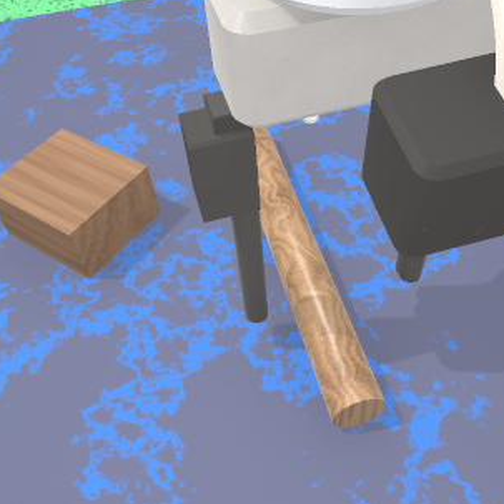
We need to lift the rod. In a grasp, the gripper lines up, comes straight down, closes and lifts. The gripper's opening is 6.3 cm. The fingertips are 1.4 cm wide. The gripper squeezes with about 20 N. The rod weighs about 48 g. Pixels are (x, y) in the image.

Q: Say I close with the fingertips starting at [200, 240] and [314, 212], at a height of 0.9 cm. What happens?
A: It's held firmly, and lifts cleanly.
